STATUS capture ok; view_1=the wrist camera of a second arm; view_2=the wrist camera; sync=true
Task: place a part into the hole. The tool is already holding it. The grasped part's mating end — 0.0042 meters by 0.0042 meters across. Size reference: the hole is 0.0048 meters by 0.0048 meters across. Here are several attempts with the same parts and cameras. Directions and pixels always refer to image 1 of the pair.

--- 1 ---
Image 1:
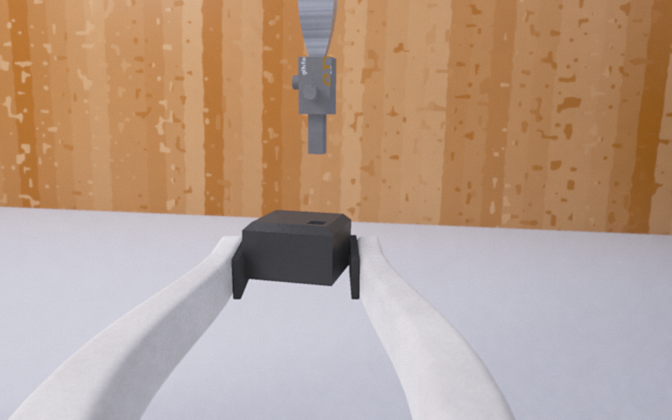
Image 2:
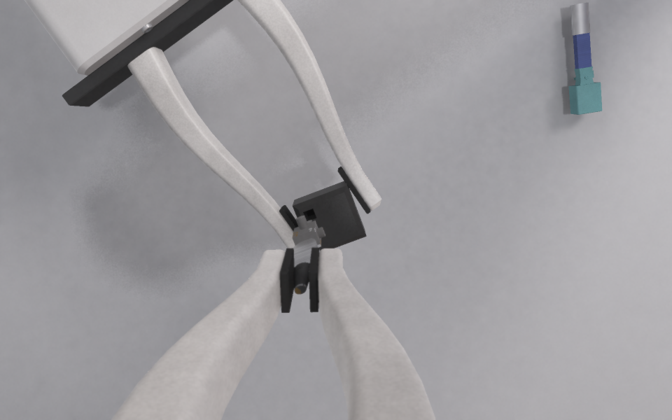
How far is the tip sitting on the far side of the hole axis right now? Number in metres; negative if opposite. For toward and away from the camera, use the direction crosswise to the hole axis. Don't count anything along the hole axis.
0.0002
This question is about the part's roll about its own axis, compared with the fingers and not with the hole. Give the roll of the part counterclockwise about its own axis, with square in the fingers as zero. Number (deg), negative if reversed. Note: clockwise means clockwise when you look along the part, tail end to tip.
20
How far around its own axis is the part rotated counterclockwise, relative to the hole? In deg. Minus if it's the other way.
0
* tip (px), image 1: (317, 153)
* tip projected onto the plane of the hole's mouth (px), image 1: (316, 222)
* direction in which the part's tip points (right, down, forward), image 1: [-0.01, 0.99, 0.17]
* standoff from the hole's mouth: 0.0196 m

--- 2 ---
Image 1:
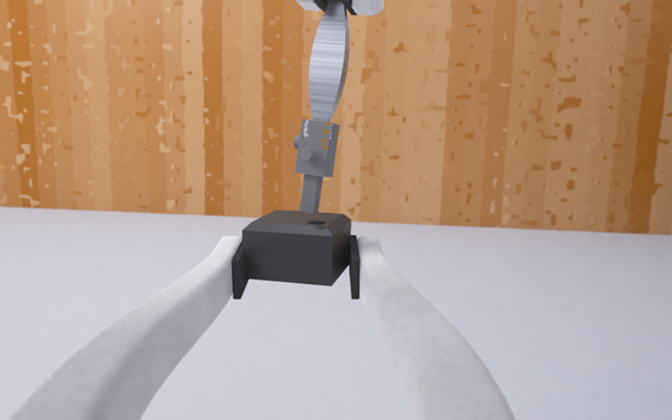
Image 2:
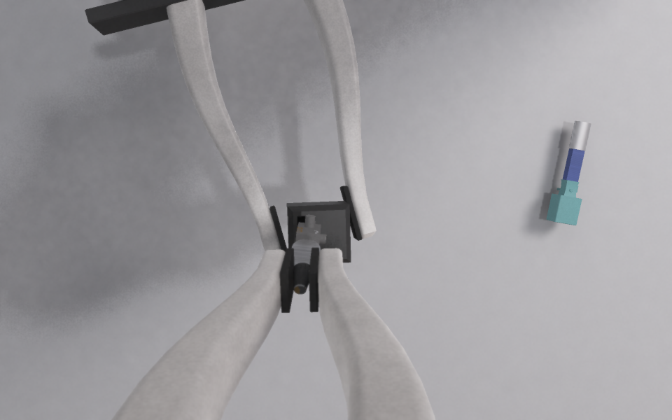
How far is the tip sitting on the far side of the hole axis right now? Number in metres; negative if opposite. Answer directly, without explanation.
0.0021
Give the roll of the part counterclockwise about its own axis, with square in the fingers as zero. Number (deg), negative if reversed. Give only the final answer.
-7
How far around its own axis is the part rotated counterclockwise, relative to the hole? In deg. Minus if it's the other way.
-7
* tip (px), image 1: (308, 212)
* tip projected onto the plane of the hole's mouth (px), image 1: (308, 221)
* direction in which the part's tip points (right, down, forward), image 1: [-0.14, 0.99, 0.10]
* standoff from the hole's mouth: 0.0026 m

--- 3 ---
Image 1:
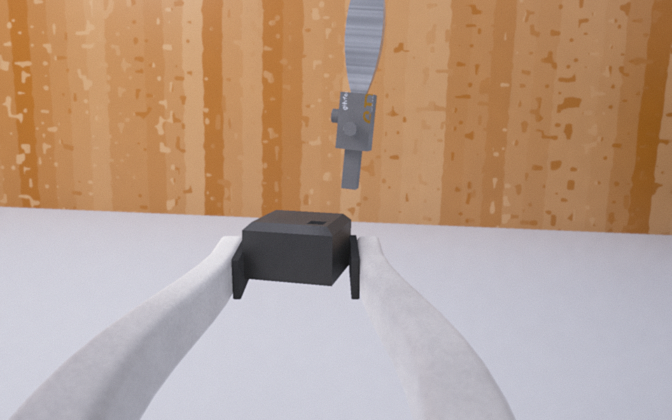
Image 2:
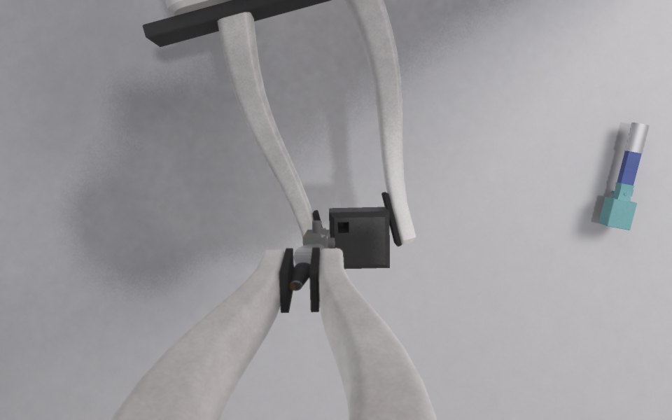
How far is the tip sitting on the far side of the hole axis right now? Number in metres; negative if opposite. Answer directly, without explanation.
-0.0019
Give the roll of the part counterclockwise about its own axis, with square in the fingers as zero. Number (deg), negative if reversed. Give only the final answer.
0
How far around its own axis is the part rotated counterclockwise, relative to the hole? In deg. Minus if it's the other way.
0
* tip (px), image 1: (349, 188)
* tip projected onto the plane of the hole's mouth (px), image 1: (349, 224)
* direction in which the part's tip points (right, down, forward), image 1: [-0.09, 0.98, 0.17]
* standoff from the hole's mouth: 0.0103 m
